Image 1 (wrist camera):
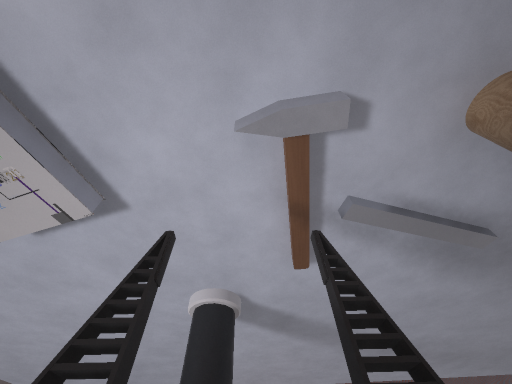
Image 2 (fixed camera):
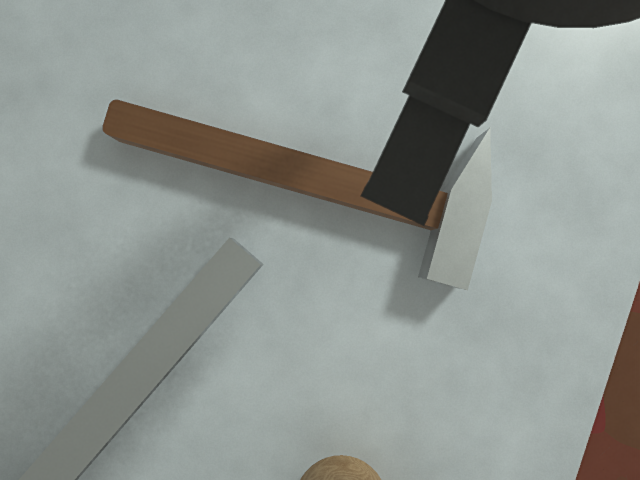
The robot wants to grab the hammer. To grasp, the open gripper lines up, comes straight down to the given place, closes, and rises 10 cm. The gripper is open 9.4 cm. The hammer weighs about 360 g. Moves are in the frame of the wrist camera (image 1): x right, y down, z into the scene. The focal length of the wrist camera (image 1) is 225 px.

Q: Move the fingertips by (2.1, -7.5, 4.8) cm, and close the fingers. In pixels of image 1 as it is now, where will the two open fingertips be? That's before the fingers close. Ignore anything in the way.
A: (217, 140) and (321, 141)

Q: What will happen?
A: It's held firmly, and lifts cleanly.

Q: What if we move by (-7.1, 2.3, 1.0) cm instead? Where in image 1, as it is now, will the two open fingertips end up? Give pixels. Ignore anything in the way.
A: (83, 263) and (212, 262)

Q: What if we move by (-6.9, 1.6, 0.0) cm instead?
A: (74, 258) and (212, 257)
